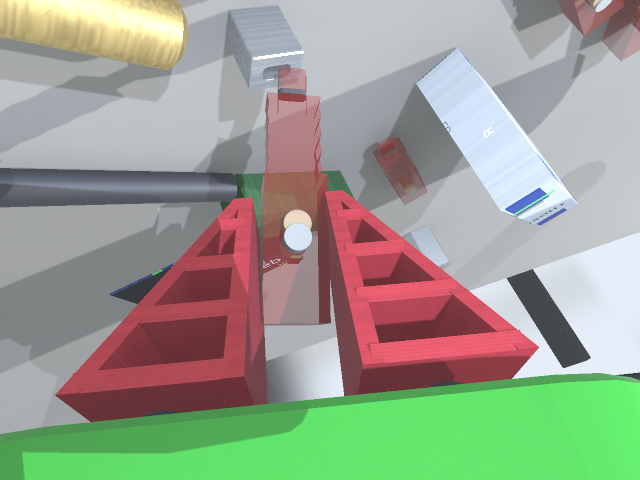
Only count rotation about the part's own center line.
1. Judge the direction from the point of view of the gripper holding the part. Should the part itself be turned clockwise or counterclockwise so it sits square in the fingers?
Counterclockwise
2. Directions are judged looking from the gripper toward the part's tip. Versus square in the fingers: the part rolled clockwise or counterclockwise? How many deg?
8° clockwise
